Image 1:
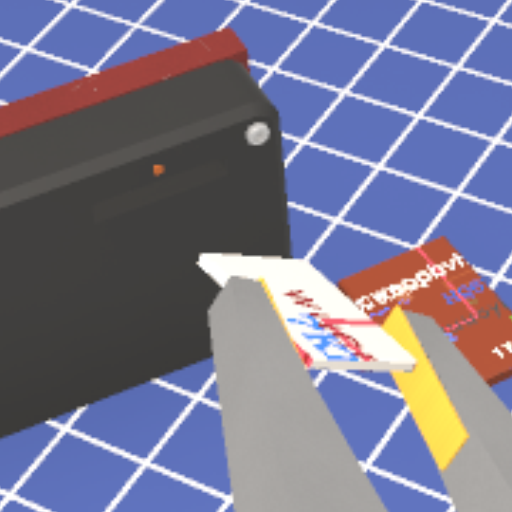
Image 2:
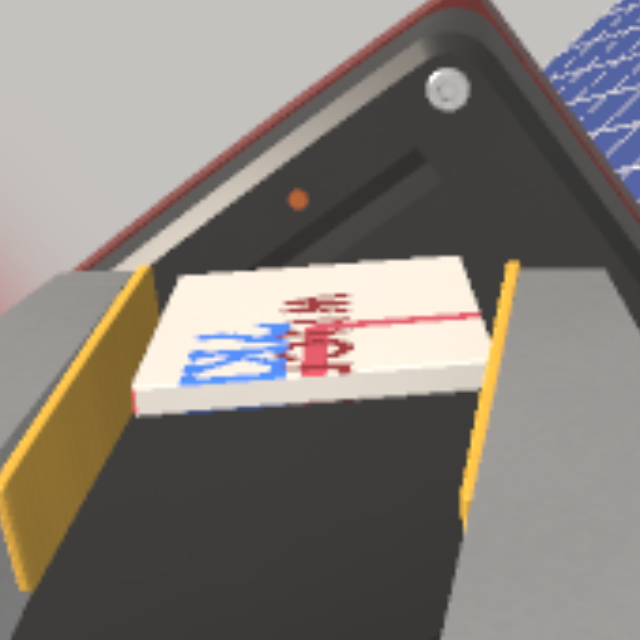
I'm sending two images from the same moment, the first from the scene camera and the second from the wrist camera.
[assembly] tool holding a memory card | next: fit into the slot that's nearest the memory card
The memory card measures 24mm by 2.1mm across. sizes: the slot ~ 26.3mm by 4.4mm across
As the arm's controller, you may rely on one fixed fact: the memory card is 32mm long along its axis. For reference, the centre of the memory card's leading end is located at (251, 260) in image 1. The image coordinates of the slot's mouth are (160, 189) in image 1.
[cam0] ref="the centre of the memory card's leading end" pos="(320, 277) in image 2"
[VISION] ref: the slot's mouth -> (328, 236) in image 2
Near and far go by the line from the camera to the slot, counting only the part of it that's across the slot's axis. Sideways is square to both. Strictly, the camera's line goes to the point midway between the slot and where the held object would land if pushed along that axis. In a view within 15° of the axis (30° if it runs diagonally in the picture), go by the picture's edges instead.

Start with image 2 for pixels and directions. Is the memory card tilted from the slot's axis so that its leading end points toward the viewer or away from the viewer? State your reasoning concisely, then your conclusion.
Leading end at (320, 277)
30 mm back along its center line: (314, 379)
If it were straight, that would be at (267, 433)
The difference has a component of 63.6 px toward the viewer
At about 13.42 px/mm, that's 63.6 / 13.42 = 4.7 mm
Its rear end leans asin(4.7 / 30) = 9° that way, so its leading end points away from the viewer
Answer: Away
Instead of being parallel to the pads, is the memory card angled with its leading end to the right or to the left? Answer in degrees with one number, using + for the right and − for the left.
-12
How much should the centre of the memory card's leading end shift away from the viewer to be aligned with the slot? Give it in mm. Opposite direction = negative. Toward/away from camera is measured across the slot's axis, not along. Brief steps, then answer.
Image 2: leading end at (320, 277), slot at (328, 236)
Image 1: leading end at (251, 260), slot at (160, 189)
Let g be the gap along the axis, d the offset away from image 2's camera, and s the offset to the right in image 2
s ≈ 0.6 mm
In image 2 it looks 3.5 mm out along the axis: 0.34 g + 0.94 d = 3.5
In image 1 it looks 18.6 mm out along the axis: 0.71 g + 0.17 d + 0.69 s = 18.6
Solving: g = 27.1 mm, d = -6.1 mm
Answer: 6.1
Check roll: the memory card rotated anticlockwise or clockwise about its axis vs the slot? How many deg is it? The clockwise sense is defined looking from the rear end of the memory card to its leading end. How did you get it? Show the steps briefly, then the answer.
Across its leading end, its midline runs from (181, 287) to (459, 267)
Matched to the slot, that would run from (212, 360) to (432, 192)
So it's rolled about 34° clockwise
Answer: 34 deg clockwise
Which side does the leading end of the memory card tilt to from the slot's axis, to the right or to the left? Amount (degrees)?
4 deg left
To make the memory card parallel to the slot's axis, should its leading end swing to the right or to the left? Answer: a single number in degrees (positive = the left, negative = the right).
-4
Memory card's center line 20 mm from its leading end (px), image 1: (320, 324)
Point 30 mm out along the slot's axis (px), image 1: (230, 294)
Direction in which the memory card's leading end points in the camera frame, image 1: [-0.53, -0.42, 0.74]
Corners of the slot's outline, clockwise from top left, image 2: (219, 290), (416, 147), (442, 180), (245, 321)
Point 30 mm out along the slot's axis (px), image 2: (287, 350)
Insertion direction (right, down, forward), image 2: [-0.08, -0.38, 0.92]
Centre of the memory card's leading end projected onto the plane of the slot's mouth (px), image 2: (353, 183)
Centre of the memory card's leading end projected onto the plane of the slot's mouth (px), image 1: (187, 167)
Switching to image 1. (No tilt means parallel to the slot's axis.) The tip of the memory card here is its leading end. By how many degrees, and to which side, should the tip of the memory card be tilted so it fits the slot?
10° to the right
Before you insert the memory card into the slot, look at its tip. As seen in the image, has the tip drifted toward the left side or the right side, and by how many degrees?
The left side, 10 degrees
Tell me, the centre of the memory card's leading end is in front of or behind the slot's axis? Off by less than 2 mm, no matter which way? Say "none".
none
